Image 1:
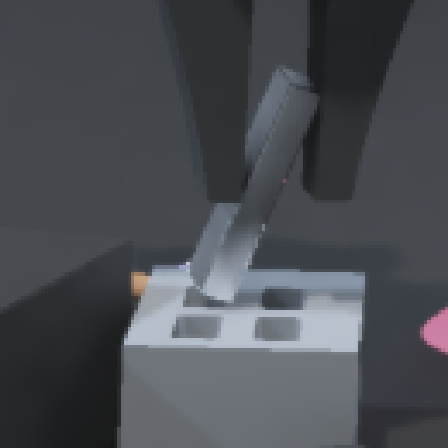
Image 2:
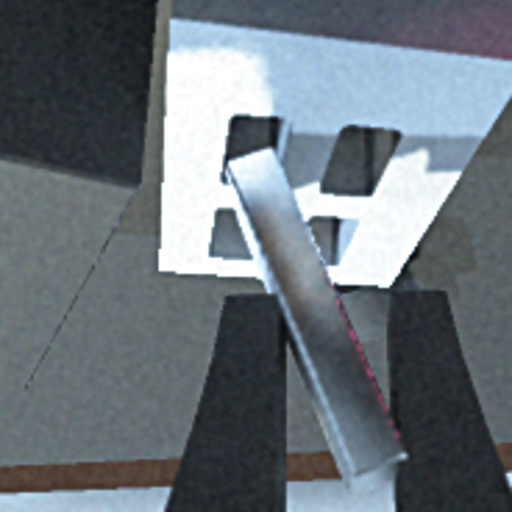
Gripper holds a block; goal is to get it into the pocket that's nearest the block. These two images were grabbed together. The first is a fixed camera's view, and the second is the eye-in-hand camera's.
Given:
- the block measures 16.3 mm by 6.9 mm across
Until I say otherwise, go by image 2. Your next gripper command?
Swing the block's tail end 20.9 degrees to the left, pivoting on its tip. Twist it 12.4 degrees clockwise, as seen from its tail end. Shift the block 3.3 mm nearer to the camera. Then push it straight in.
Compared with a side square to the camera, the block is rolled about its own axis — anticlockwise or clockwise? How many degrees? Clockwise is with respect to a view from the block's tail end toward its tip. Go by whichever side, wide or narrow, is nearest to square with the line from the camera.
clockwise, 6.1 degrees
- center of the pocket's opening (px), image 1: (207, 296)
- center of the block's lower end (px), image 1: (208, 286)
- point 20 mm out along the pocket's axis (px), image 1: (211, 194)
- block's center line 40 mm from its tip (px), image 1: (293, 96)
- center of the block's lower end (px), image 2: (254, 184)
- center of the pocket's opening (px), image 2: (254, 154)
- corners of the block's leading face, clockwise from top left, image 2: (223, 161), (273, 144), (281, 203), (237, 218)
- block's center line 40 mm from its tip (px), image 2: (366, 452)
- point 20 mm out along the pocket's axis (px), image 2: (251, 287)
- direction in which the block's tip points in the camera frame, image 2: [-0.37, -0.85, 0.36]
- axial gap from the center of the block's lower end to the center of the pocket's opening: 2.7 mm
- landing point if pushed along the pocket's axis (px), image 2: (254, 167)
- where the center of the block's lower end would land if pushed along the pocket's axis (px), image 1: (208, 300)
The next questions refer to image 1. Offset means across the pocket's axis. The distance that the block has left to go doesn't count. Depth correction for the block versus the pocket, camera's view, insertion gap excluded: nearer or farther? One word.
farther
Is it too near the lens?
Yes
